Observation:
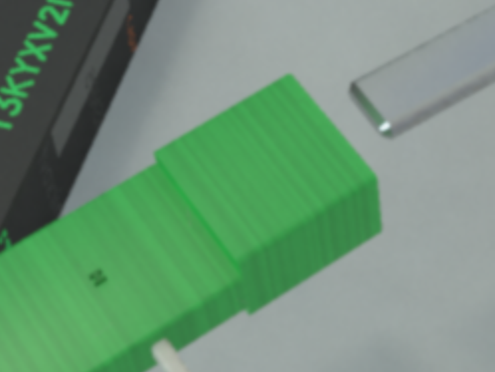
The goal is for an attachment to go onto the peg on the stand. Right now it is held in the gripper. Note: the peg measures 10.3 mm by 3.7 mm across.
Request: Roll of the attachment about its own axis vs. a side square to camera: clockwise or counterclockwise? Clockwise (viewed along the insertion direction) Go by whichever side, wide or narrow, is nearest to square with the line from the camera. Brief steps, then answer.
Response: Across its leading end, its midline runs from x=293, y=99 to x=381, y=206
Square to the camera, that would run from x=295, y=84 to x=377, y=219
So it's rolled about 30° counterclockwise
So: counterclockwise
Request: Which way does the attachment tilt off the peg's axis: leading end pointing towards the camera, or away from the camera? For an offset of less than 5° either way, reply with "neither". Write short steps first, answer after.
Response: If it were straight, the attachment would be seen about 74° from end-on
It's seen about 75° from end-on
Its tail end leans 75 - 74 = 1° away from the camera, so its leading end points towards the camera
So: neither
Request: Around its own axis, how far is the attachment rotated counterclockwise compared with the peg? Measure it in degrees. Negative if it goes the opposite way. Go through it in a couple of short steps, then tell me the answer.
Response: Across its leading end, its midline runs from x=293, y=99 to x=381, y=206
Matched to the peg, that would run from x=293, y=99 to x=381, y=206
So it's rolled about 0°
So: 0
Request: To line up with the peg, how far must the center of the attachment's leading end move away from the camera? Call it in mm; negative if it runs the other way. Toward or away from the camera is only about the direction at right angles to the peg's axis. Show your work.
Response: Leading end at x=336, y=151, peg at x=365, y=113
Gap along the axis ≈ 6.7 mm
Pushed straight on, it lands at x=379, y=127
Its miss has a component of 6.0 px towards the camera
Scale that way ≈ 2.33 px/mm
Offset = 6.0 / 2.33 = 2.6 mm
So: 2.6
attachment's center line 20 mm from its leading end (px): x=204, y=232
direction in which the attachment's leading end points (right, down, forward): [0.81, -0.48, 0.34]
